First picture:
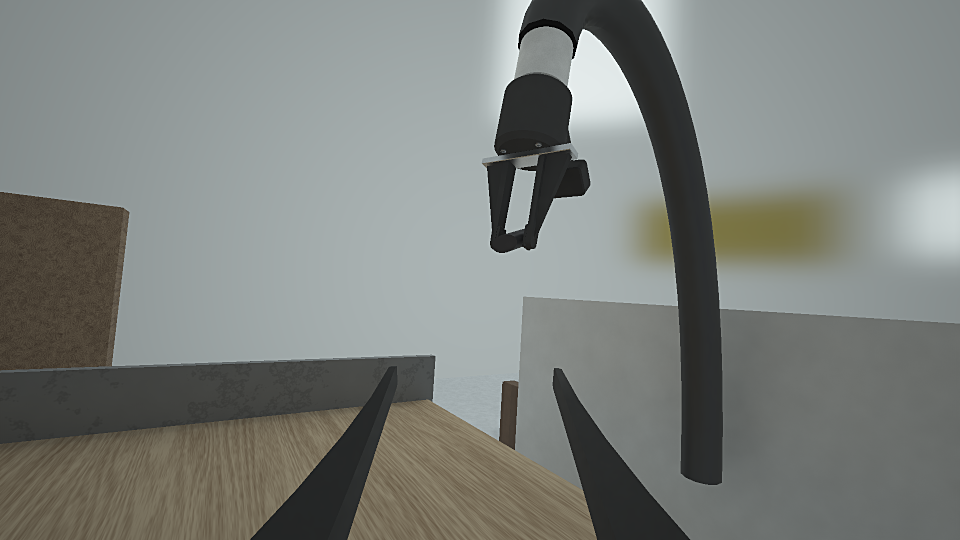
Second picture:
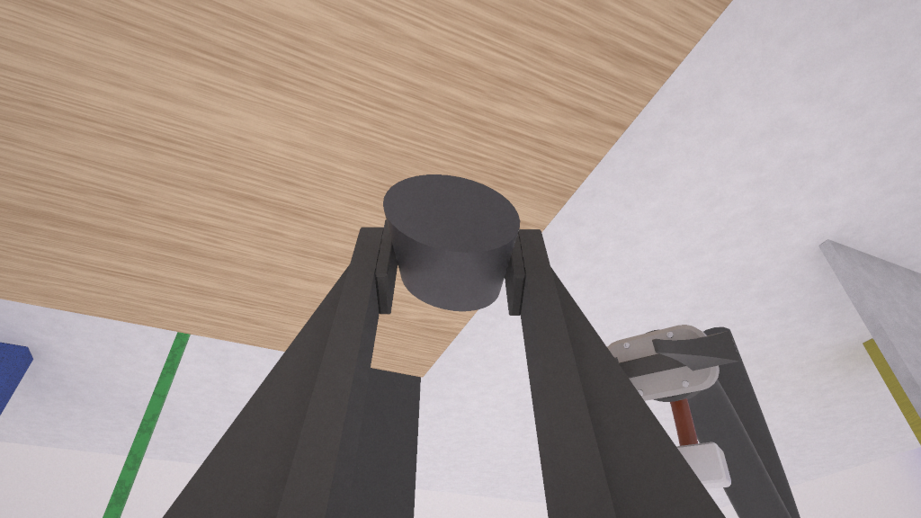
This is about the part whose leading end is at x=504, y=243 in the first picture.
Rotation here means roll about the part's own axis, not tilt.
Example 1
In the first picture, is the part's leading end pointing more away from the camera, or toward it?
toward
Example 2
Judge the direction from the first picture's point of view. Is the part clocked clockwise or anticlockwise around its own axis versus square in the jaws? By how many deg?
anticlockwise, 13 degrees
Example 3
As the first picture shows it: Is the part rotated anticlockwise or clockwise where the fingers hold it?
anticlockwise
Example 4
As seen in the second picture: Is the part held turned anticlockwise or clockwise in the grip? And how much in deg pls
clockwise, 13 degrees
